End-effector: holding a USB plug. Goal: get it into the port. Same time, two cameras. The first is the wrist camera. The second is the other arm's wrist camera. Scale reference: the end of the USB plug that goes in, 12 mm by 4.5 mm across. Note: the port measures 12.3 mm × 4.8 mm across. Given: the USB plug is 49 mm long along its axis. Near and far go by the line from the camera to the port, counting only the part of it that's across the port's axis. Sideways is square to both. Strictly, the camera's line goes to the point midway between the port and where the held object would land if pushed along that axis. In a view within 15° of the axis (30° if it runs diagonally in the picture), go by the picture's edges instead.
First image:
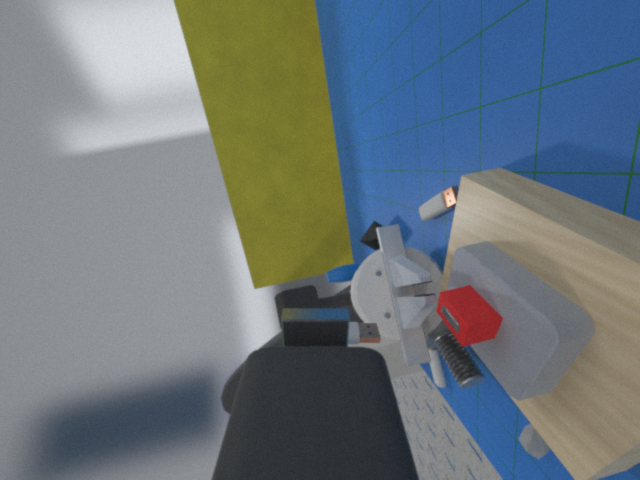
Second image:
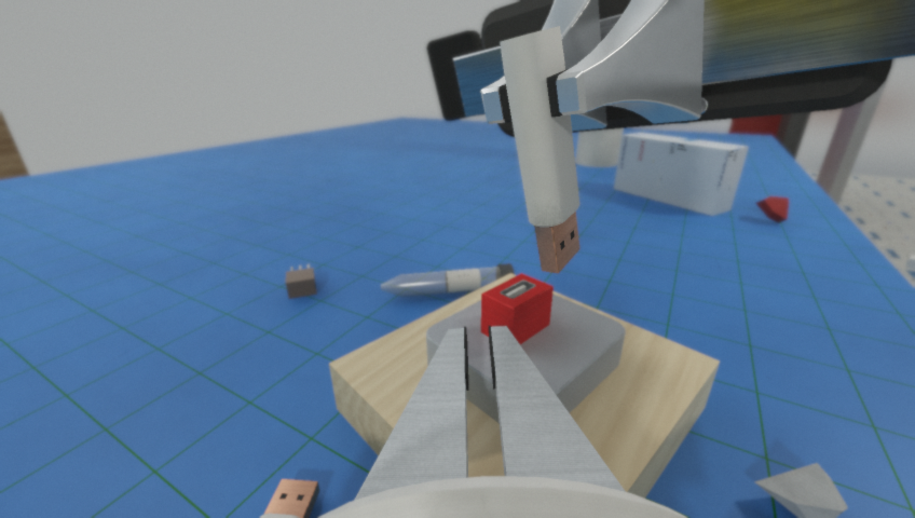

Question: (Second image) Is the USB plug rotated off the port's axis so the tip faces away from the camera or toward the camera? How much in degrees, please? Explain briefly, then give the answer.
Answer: If it were straight, the USB plug would be seen about 65° from end-on
It's seen about 61° from end-on
Its rear end leans 65 - 61 = 4° toward the camera, so its tip points away from the camera
Final answer: Away, 4 degrees
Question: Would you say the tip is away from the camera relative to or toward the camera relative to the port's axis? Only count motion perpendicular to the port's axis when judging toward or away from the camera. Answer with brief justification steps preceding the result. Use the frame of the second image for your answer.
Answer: The second image: tip at (561, 260), port at (518, 289)
The first image: tip at (378, 332), port at (450, 318)
Let g be the gap along the axis, d the offset away from the second image's camera, and s the offset to the right in the second image
s ≈ 11.3 mm
In the second image it looks 7.6 mm out along the axis: 0.87 g + 0.49 d - 0.02 s = 7.6
In the first image it looks 40.5 mm out along the axis: 0.89 g - 0.42 d + 0.16 s = 40.5
Solving: g = 27.8 mm, d = -33.3 mm
Final answer: Toward
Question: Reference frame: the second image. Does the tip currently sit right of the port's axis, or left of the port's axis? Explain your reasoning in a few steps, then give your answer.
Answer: Tip at (561, 260), port at (518, 289)
Gap along the axis ≈ 27.6 mm
Pushed straight in, it lands at (551, 353)
Its miss has a component of 37.6 px right
Scale that way ≈ 3.33 px/mm
Offset = 37.6 / 3.33 = 11.3 mm
Final answer: Right
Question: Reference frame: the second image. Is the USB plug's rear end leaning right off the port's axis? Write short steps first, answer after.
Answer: Tip at (561, 260)
30 mm back along its center line: (544, 134)
If it were straight, that would be at (575, 130)
The difference has a component of 31.2 px left
At about 4.95 px/mm, that's 31.2 / 4.95 = 6.3 mm
Its rear end leans asin(6.3 / 30) = 12° that way, so its tip points right
Final answer: No
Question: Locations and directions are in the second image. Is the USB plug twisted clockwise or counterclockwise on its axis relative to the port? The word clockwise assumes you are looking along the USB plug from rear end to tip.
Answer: Counterclockwise
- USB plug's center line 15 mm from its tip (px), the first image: (353, 332)
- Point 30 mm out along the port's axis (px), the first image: (390, 333)
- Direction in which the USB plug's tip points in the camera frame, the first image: [1.00, 0.00, 0.00]
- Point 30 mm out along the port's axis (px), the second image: (523, 206)
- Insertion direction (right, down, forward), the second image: [0.01, 0.91, 0.41]
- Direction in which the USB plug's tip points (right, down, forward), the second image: [0.23, 0.88, 0.42]
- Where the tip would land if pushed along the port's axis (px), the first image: (421, 322)
